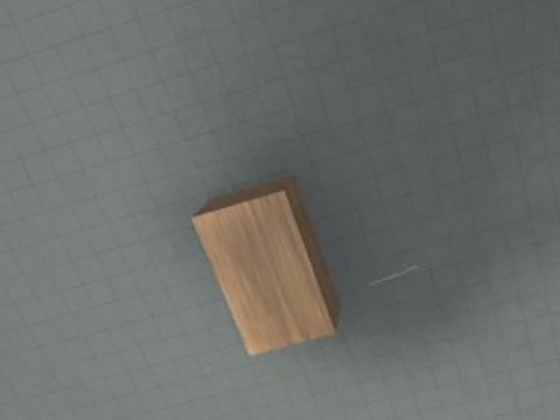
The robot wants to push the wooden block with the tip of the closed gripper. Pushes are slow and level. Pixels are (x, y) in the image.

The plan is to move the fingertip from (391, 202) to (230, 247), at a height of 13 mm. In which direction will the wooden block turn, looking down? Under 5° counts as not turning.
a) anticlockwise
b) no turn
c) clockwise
a
